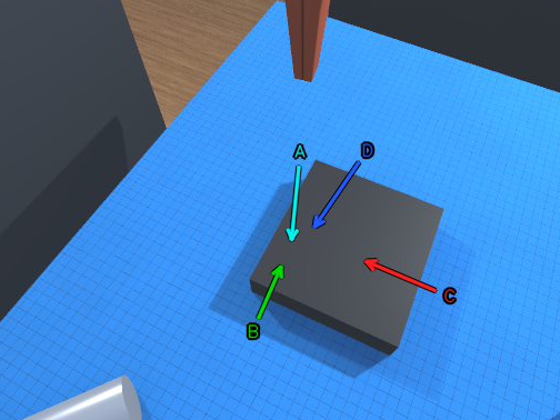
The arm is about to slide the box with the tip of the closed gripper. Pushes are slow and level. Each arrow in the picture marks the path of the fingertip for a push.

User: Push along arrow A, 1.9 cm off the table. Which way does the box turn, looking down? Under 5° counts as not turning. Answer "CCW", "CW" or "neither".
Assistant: CCW
